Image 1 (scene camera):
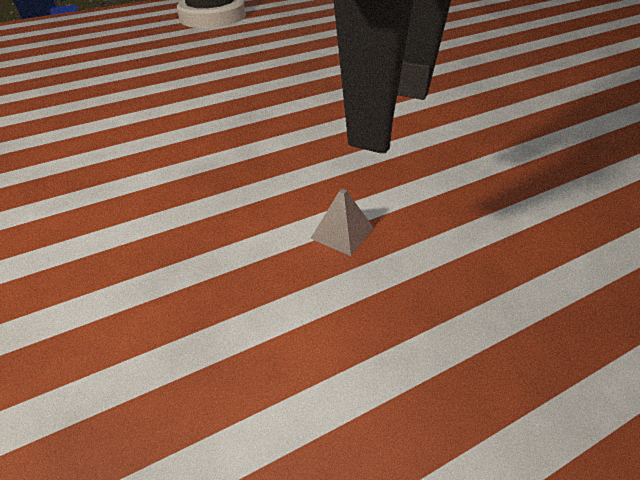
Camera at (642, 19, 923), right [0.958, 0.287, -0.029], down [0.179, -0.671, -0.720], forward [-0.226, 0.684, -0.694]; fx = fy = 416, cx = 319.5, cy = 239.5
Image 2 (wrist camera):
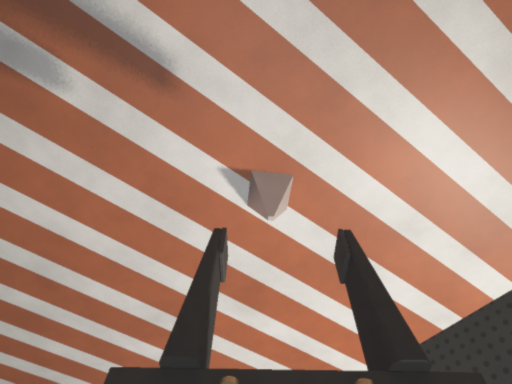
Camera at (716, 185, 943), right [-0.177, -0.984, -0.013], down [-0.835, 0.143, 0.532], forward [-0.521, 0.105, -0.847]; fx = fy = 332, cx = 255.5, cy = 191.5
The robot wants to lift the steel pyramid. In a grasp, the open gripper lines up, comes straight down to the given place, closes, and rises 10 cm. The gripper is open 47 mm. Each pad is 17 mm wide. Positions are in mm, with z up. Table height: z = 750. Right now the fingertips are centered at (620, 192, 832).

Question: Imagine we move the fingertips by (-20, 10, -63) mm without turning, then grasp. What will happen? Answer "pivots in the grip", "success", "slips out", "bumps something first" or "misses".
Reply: success
